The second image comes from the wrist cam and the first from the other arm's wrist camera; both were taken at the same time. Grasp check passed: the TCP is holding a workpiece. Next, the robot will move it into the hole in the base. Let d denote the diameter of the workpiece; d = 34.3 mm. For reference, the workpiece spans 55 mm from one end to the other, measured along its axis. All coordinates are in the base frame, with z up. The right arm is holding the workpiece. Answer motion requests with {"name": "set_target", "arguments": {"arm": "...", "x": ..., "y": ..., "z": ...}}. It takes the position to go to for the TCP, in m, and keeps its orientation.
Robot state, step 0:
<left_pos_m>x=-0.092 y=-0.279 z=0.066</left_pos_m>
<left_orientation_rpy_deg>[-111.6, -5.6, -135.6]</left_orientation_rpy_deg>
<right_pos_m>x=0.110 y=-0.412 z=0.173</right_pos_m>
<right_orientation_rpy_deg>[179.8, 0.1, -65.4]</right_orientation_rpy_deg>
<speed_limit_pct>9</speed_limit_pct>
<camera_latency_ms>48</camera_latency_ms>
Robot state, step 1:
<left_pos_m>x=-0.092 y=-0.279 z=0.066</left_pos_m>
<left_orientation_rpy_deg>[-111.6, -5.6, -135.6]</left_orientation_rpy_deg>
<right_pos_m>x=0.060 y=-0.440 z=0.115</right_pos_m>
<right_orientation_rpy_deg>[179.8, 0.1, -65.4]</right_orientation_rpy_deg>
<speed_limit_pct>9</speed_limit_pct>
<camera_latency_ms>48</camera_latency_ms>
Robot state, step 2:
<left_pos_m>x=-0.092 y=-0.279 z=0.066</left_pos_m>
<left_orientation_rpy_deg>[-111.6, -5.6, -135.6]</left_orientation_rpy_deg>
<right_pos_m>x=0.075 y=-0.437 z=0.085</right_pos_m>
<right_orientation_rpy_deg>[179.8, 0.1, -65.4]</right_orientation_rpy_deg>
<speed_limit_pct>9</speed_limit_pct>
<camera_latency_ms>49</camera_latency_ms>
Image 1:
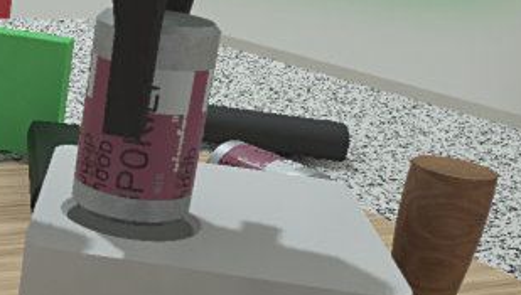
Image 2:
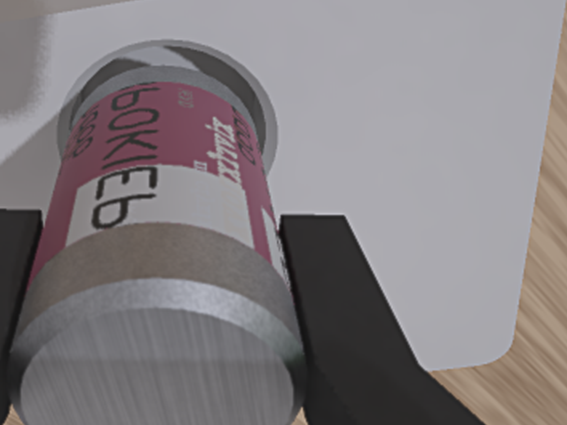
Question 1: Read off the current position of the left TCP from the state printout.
x=-0.092 y=-0.279 z=0.066

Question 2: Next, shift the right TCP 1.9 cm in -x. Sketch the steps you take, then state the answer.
Now at x=0.075 y=-0.437 z=0.085
Move by x=-0.019 y=0.000 z=0.000
x: 0.075 - 0.019 = 0.056
y: -0.437 + 0.000 = -0.437
z: 0.085 + 0.000 = 0.085
Final answer: {"name": "set_target", "arguments": {"arm": "right", "x": 0.056, "y": -0.437, "z": 0.085}}

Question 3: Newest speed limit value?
9%
